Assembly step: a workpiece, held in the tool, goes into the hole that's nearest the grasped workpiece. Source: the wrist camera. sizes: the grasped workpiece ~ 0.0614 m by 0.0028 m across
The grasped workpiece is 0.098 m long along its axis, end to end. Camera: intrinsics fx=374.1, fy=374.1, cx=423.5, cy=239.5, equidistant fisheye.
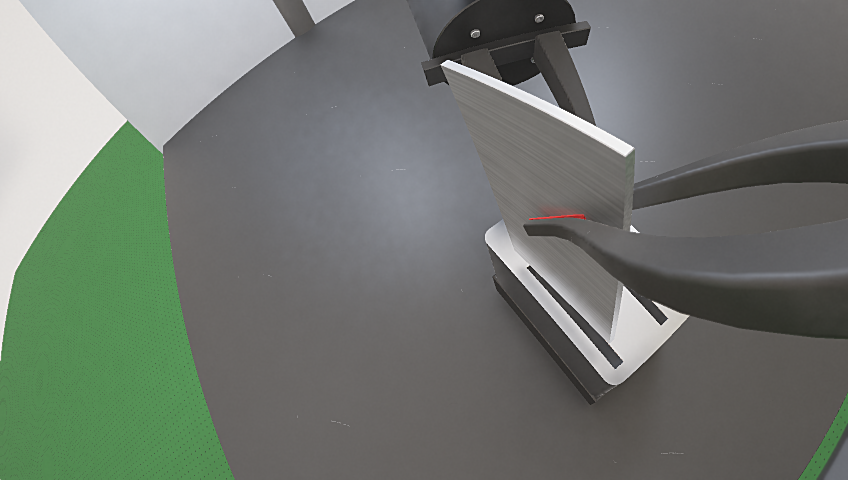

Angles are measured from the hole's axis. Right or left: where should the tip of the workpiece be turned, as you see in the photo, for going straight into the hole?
left
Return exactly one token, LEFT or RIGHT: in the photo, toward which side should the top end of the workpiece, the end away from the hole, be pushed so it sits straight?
RIGHT
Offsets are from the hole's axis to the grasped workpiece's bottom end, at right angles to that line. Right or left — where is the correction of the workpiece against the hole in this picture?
Right
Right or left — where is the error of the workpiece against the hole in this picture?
Left
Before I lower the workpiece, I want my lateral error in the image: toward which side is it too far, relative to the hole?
The left.
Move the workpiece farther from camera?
No
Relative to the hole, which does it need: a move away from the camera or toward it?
toward
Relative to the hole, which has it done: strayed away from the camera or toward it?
away
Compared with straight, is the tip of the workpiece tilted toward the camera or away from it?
The tip is tilted 4° toward the camera.
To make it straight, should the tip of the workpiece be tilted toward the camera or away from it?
The tip should be tilted 4° away from the camera.
